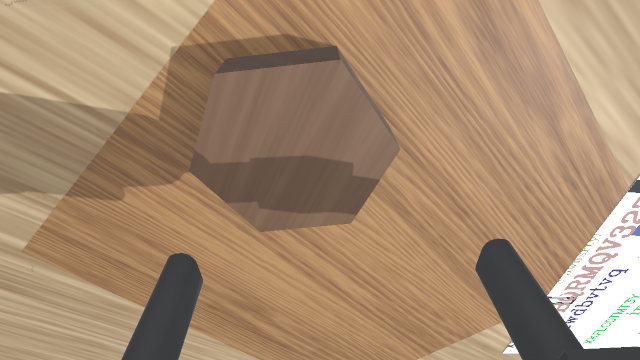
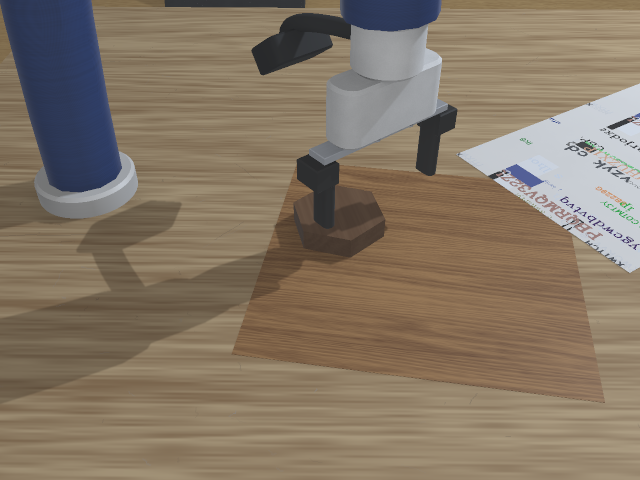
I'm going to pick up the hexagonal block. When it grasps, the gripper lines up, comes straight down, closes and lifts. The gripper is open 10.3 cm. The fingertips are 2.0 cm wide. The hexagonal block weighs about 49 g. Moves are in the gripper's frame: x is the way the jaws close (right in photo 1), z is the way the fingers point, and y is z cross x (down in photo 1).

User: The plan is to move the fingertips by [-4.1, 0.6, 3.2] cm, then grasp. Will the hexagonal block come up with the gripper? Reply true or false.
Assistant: false

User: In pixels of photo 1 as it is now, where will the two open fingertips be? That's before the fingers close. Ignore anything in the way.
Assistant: [135, 225] and [357, 215]

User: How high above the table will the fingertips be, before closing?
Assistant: 1.2 cm

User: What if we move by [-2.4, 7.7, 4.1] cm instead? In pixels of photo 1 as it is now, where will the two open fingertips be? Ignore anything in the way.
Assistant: [210, 299] and [379, 291]

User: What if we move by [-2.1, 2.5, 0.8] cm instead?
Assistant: [171, 294] and [407, 283]
